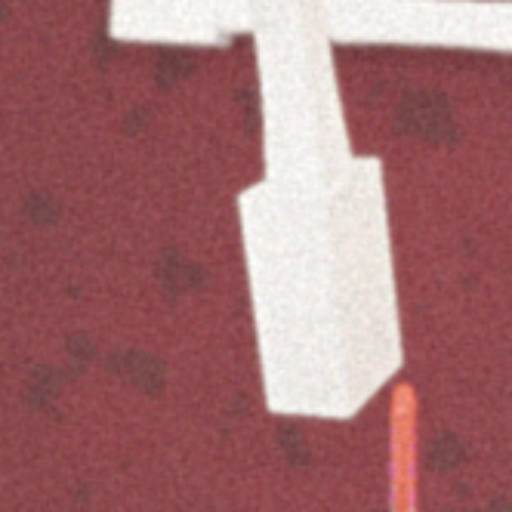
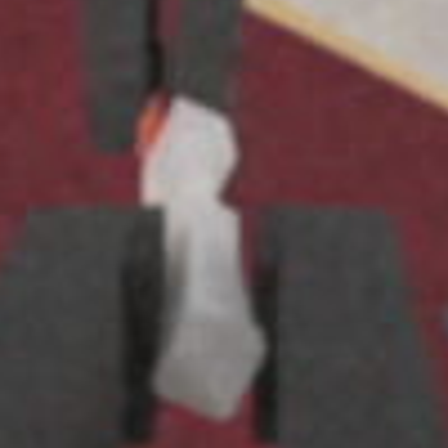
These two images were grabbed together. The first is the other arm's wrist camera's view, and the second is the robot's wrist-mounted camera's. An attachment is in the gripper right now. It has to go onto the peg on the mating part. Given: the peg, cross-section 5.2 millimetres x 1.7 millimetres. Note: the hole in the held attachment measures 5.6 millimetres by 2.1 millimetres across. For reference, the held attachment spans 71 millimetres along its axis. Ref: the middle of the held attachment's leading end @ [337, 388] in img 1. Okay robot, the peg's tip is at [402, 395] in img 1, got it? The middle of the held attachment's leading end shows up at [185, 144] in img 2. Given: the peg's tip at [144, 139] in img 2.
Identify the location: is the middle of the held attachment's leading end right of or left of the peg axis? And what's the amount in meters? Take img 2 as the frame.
0.0053 m right
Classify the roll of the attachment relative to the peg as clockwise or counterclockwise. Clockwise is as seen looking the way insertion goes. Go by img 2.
Clockwise
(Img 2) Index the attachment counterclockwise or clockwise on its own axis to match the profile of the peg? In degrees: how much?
20 degrees counterclockwise
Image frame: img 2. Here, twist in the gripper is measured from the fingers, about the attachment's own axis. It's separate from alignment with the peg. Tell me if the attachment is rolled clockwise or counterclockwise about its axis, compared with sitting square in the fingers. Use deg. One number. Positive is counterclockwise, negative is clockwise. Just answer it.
-26
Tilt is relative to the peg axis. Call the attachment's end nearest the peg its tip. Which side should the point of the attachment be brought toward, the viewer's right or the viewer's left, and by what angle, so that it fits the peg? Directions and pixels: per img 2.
The viewer's right, 5°
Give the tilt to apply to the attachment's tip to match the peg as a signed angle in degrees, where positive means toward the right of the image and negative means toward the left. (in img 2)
+5°
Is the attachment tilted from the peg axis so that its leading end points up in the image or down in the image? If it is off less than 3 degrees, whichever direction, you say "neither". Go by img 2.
neither
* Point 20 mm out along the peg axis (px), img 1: [400, 159]
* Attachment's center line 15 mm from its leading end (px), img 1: [315, 213]
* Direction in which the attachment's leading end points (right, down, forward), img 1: [0.10, 0.95, 0.31]
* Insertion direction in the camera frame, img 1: [0.01, 0.95, 0.32]
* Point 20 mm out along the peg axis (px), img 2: [128, 179]
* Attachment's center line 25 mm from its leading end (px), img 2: [191, 200]
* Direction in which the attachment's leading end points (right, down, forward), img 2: [-0.13, -0.16, 0.98]
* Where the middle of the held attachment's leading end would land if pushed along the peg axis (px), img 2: [185, 143]
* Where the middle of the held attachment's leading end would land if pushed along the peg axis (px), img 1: [337, 394]
